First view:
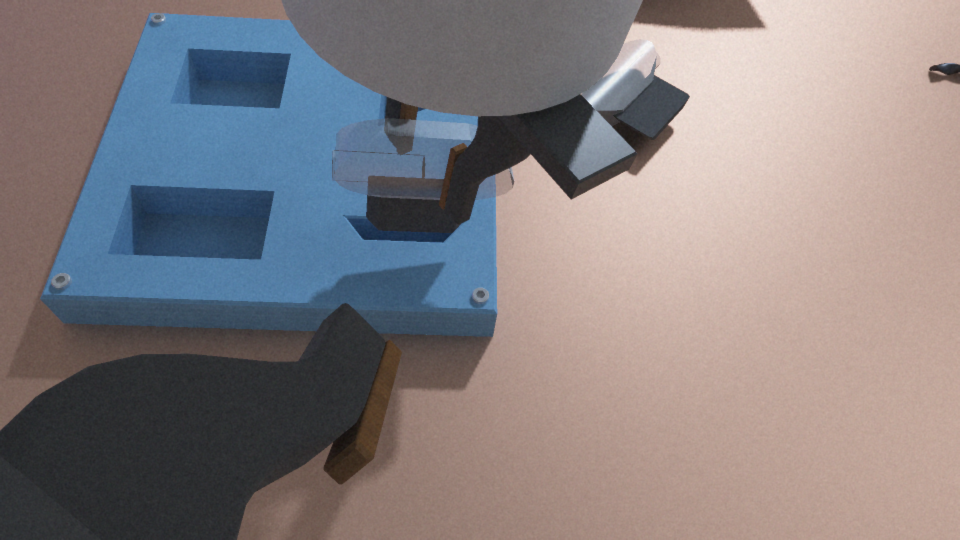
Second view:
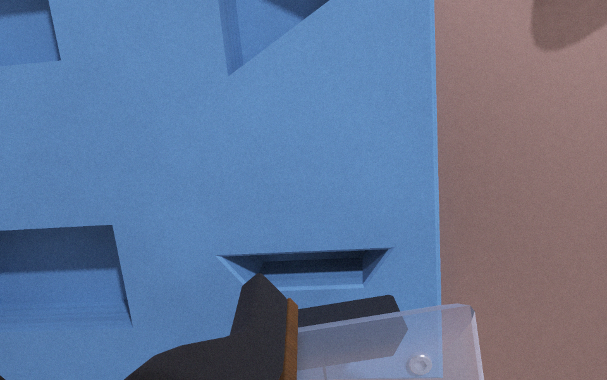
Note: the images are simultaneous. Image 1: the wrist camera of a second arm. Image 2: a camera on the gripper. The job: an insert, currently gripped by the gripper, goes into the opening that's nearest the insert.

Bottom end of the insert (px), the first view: (415, 226)
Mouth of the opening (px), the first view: (403, 229)
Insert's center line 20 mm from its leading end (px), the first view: (421, 181)
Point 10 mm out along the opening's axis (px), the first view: (403, 212)
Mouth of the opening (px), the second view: (304, 270)
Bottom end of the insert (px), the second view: (322, 315)
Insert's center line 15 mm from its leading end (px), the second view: (323, 344)
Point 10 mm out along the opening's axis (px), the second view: (299, 290)
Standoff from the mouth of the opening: 10.3 mm
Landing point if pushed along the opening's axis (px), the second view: (325, 293)
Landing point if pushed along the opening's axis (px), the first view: (416, 244)
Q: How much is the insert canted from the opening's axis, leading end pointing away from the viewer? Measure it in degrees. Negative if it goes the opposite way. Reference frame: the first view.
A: -7
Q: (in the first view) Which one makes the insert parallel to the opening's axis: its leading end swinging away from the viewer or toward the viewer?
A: Away
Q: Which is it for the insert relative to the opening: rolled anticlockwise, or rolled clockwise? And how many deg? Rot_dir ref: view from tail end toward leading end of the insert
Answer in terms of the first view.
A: Anticlockwise, 5 deg
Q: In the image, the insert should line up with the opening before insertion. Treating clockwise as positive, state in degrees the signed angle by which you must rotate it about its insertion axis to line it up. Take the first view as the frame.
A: +5°
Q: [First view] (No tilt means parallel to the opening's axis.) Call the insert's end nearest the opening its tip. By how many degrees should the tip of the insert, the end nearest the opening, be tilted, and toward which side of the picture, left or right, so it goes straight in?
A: 6° to the right
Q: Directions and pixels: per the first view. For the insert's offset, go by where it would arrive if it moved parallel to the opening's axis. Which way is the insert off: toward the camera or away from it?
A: Toward the camera, 6.2 mm.
